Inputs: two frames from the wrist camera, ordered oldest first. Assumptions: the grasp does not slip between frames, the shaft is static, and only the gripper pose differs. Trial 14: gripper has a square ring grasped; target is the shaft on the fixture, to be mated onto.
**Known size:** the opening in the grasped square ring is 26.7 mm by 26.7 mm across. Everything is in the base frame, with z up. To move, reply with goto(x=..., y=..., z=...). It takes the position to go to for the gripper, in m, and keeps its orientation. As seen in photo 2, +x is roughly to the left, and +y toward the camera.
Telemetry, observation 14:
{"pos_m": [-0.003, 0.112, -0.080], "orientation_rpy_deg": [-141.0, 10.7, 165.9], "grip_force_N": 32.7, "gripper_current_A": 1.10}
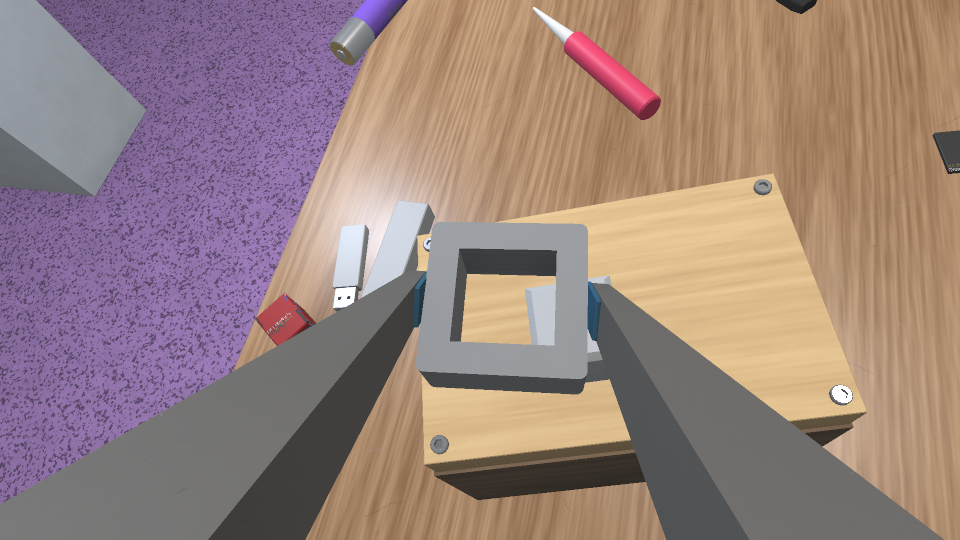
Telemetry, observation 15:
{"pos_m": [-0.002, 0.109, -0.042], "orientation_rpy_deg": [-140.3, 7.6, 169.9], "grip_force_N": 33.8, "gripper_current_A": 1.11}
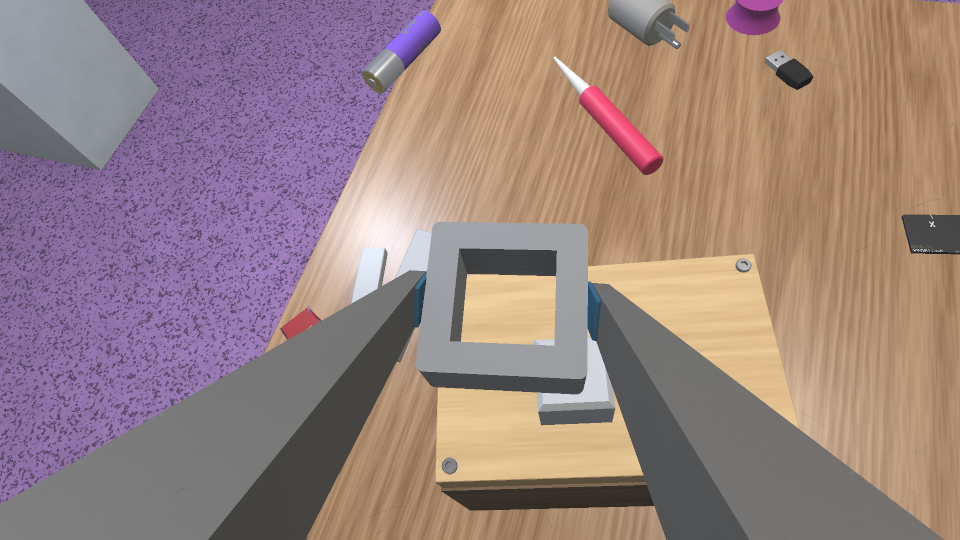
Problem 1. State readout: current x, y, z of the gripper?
[-0.002, 0.109, -0.042]
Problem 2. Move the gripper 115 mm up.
goto(x=-0.002, y=0.109, z=0.073)
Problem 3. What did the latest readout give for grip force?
33.8 N
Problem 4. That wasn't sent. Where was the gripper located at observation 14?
[-0.003, 0.112, -0.080]
